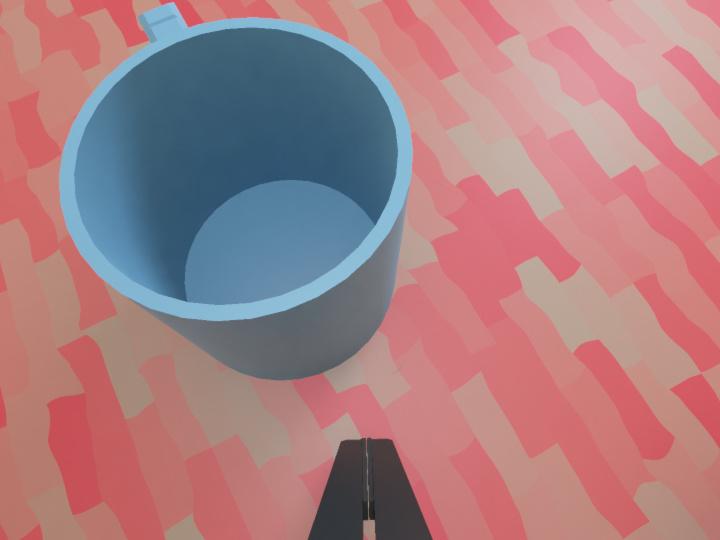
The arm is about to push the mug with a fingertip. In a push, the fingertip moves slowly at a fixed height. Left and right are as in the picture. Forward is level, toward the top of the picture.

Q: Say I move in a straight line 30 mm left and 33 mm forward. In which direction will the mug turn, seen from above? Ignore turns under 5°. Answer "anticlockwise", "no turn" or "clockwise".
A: clockwise
